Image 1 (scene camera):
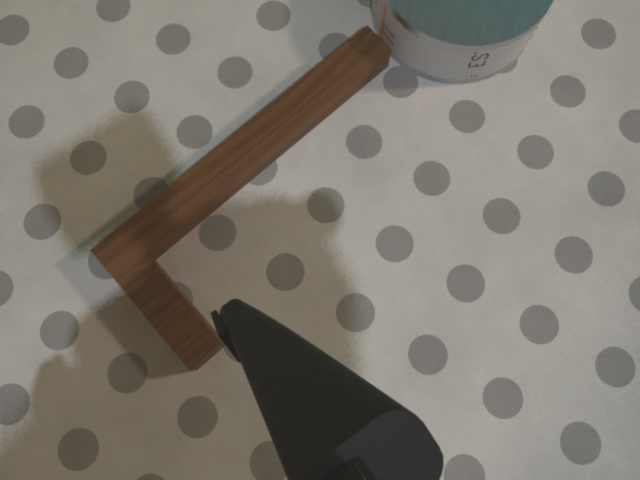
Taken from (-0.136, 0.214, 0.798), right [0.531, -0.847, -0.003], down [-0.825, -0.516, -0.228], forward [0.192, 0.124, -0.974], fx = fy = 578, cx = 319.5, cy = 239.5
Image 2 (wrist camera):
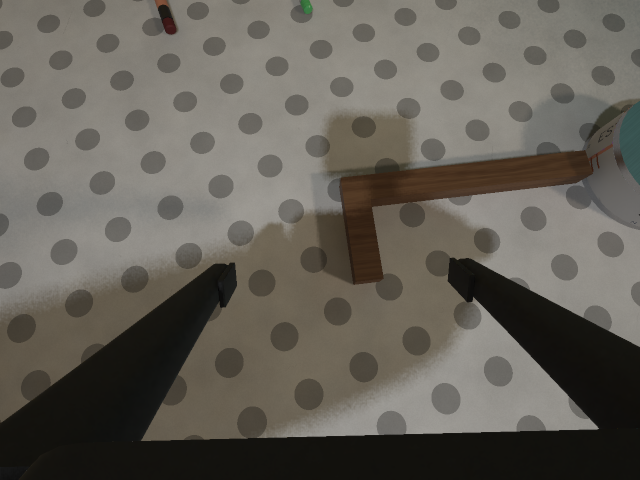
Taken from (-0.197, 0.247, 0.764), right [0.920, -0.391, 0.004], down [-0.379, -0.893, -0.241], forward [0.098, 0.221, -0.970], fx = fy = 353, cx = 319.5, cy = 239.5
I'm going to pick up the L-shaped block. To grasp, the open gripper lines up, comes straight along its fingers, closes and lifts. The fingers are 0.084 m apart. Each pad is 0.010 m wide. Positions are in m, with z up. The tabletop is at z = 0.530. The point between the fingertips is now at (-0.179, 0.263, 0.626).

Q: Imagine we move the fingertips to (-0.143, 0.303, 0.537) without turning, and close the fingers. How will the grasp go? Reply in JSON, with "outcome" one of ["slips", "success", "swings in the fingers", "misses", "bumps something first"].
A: {"outcome": "success"}

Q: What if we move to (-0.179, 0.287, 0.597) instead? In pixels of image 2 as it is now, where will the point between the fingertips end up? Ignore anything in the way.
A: (318, 235)

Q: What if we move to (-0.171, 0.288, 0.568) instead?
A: (332, 242)

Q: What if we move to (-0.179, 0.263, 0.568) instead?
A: (335, 287)

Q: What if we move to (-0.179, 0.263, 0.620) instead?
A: (341, 273)
